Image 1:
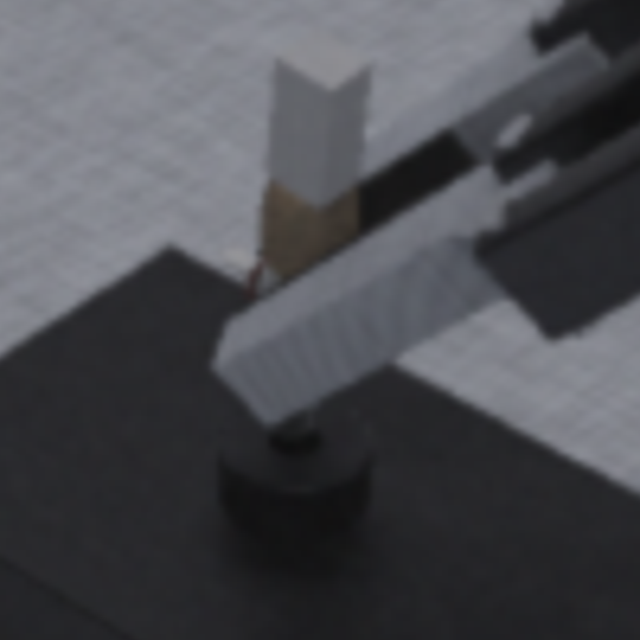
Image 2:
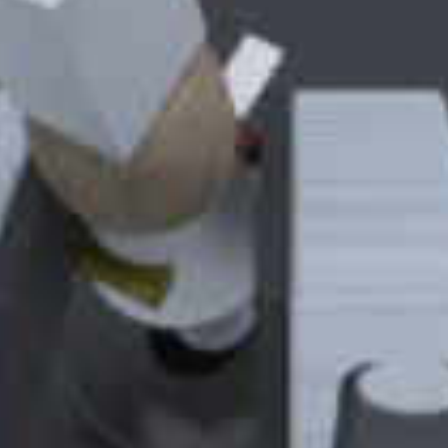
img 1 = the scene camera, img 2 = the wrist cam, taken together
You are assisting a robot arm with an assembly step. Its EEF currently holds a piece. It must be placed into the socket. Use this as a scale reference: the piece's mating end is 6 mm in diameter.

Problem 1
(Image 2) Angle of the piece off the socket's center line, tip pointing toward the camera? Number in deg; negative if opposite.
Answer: -4
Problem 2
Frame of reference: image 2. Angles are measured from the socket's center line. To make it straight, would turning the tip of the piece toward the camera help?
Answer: Yes
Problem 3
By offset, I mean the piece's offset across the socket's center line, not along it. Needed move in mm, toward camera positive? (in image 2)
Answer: 0.9 mm
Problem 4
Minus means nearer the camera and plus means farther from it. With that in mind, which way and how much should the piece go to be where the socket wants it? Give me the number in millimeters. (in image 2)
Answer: -0.9 mm
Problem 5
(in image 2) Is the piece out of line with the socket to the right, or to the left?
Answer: right
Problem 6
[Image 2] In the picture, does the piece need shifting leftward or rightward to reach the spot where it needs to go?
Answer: It needs shifting leftward.
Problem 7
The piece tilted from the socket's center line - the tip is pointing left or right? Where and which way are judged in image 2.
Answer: right
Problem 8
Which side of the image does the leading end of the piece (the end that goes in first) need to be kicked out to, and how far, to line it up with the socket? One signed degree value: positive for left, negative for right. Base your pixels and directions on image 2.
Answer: 6°
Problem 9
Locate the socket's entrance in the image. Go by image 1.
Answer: (295, 440)
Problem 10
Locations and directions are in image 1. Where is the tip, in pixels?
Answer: (289, 421)
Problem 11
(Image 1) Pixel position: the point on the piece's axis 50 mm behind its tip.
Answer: (319, 105)
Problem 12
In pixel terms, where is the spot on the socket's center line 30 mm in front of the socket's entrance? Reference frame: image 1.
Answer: (300, 240)
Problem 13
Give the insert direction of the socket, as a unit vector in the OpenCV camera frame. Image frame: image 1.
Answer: [0.03, 0.69, 0.72]
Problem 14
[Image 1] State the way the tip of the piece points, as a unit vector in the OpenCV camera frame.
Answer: [-0.01, 0.60, 0.80]
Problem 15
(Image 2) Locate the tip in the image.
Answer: (214, 310)
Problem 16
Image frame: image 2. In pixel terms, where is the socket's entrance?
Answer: (193, 334)
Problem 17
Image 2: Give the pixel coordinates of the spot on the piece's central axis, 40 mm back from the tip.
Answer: (107, 65)
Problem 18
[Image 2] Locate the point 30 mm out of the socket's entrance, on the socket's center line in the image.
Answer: (169, 135)
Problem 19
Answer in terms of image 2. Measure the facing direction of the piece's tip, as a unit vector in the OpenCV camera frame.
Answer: [0.10, 0.39, 0.91]
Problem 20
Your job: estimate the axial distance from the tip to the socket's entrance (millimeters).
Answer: 1.6 mm
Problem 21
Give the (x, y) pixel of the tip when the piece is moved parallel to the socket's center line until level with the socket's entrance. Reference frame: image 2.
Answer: (214, 319)
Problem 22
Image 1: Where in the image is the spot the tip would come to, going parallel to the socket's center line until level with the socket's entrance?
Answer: (289, 431)
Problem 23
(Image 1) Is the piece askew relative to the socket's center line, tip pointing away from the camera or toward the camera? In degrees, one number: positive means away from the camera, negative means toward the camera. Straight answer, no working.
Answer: 7
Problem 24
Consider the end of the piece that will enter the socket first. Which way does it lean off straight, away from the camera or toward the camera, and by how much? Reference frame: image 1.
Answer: Away from the camera, 7°
